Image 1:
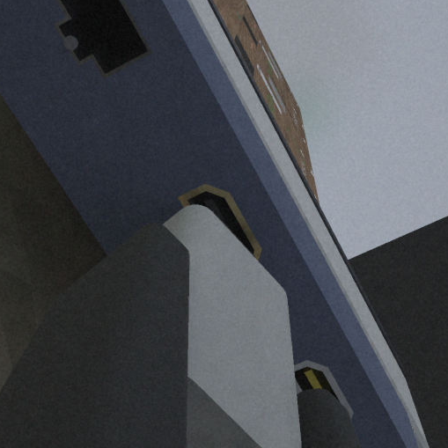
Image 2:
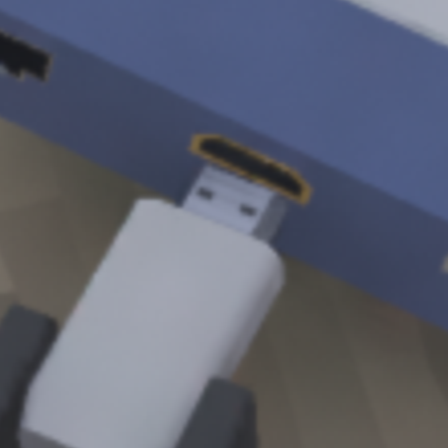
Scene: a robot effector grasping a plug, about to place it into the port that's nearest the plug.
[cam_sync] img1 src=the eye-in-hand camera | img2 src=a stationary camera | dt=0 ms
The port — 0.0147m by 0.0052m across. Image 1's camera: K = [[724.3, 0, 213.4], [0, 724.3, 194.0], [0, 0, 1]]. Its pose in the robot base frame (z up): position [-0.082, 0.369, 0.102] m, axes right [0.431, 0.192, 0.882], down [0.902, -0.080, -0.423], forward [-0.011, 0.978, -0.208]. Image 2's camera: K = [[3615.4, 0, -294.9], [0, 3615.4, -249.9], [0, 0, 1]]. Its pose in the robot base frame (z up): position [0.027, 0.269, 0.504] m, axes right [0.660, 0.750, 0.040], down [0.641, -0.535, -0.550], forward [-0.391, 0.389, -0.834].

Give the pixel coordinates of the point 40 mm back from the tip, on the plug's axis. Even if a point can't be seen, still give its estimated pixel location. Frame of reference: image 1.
(208, 409)
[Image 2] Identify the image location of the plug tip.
(241, 186)
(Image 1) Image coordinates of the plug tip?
(223, 242)
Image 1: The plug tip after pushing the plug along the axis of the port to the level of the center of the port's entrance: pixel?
(223, 232)
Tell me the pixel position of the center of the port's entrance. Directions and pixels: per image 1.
(224, 231)
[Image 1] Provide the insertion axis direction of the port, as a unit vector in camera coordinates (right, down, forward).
[0.03, -0.40, 0.92]
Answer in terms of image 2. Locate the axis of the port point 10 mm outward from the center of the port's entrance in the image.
(222, 224)
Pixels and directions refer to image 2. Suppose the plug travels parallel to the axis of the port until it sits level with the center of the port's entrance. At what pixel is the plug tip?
(251, 165)
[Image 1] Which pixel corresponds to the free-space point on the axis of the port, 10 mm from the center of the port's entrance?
(224, 262)
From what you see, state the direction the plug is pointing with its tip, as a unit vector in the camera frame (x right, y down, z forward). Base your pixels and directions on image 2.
[0.51, -0.71, 0.49]
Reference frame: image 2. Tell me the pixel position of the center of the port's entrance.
(252, 164)
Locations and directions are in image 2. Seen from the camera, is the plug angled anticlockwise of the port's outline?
Yes
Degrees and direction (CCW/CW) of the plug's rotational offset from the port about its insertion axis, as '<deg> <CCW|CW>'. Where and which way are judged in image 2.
13 CCW
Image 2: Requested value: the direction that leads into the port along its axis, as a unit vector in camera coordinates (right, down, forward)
[0.47, -0.73, 0.50]
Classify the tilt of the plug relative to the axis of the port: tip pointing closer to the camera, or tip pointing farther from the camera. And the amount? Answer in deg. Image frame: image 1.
farther, 2°
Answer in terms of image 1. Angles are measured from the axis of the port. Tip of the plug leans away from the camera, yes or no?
Yes
